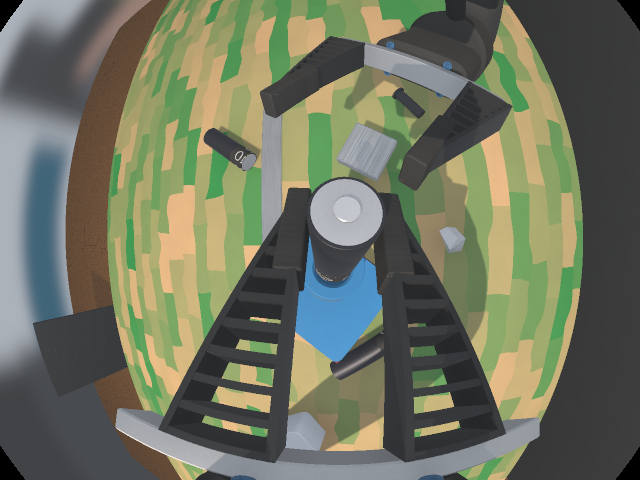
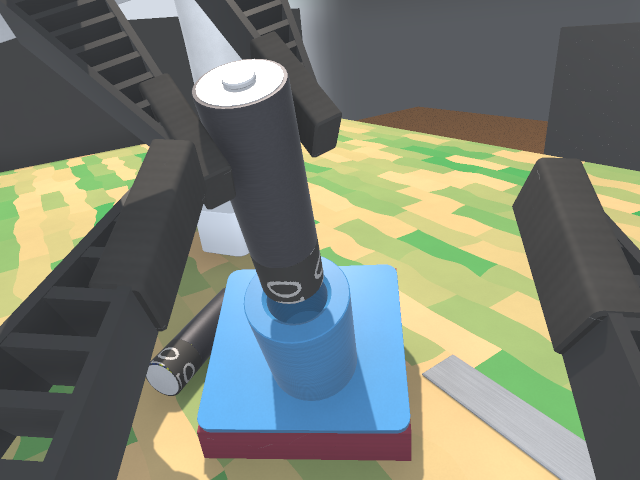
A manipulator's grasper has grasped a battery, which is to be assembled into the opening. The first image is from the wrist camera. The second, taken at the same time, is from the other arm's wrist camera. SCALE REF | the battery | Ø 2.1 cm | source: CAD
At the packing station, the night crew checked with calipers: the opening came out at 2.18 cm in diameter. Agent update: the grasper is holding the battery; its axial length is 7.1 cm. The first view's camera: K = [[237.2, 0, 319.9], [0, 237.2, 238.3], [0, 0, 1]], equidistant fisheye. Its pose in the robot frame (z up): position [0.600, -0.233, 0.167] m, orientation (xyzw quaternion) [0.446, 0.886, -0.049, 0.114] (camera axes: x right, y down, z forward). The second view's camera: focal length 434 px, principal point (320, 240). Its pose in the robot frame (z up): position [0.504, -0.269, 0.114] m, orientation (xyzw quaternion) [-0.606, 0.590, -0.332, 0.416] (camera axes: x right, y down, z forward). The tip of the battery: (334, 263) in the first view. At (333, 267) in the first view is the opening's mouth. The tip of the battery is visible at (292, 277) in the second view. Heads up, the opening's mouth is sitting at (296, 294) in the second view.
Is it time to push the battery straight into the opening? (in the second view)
Yes. It's lined up and straight, so slide it straight in.

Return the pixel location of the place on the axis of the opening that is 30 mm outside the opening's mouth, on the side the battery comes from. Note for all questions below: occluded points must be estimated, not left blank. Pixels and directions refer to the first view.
(336, 255)

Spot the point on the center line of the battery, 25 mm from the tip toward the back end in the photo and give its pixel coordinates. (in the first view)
(336, 252)

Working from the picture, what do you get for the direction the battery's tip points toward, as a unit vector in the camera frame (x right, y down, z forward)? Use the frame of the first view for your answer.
[0.01, 0.29, 0.96]

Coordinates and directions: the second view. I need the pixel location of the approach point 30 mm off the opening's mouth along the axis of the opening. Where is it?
(280, 237)

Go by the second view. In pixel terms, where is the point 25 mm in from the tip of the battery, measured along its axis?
(278, 226)

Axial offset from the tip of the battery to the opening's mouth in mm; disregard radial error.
10.0 mm

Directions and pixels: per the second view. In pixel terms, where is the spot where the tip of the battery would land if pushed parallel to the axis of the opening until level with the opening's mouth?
(297, 294)

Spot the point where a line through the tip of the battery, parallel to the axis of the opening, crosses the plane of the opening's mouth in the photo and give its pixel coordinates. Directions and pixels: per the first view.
(333, 266)

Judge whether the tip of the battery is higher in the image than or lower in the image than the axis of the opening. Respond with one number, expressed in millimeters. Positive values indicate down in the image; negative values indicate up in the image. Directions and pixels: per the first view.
-0.3
